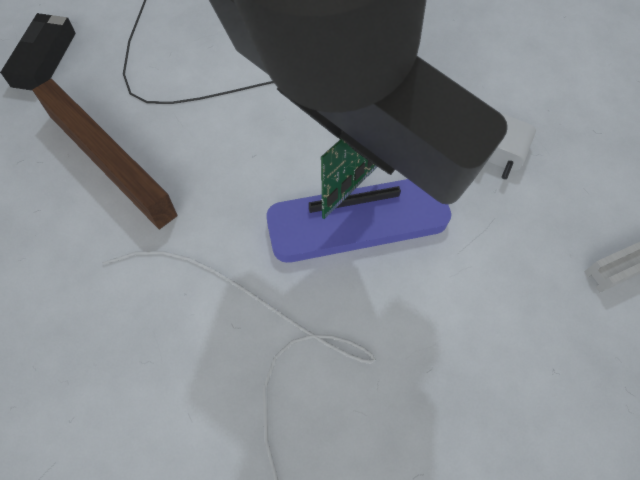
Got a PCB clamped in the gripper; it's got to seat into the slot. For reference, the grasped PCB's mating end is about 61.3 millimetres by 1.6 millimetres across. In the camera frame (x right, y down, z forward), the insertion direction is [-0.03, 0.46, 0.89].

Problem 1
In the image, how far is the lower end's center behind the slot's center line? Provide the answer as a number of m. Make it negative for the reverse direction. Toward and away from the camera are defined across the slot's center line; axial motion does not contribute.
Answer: -0.0011
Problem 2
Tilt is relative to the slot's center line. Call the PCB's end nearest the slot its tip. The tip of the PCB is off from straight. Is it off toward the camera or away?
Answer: toward
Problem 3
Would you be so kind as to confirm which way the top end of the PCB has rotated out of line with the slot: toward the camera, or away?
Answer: Away
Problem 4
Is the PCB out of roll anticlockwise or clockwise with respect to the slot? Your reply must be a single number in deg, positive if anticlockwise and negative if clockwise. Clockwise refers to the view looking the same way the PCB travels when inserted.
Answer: 38
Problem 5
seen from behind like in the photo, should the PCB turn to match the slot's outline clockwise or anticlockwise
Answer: clockwise
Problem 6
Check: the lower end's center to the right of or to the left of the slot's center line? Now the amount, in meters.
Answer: 0.0025 m left
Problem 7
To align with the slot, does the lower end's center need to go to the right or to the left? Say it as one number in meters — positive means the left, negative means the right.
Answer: -0.0025
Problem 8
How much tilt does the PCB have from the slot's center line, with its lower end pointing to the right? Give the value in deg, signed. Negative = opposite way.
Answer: 4
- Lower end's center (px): [352, 190]
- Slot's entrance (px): [355, 196]
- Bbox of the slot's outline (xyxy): [311, 187, 398, 205]
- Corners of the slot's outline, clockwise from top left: [311, 203], [397, 187], [398, 190], [311, 205]
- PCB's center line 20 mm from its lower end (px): [353, 169]
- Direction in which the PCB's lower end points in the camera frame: [0.02, 0.58, 0.82]
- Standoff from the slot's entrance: 0.0085 m
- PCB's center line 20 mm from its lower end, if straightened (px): [354, 173]
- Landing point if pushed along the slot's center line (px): [351, 197]
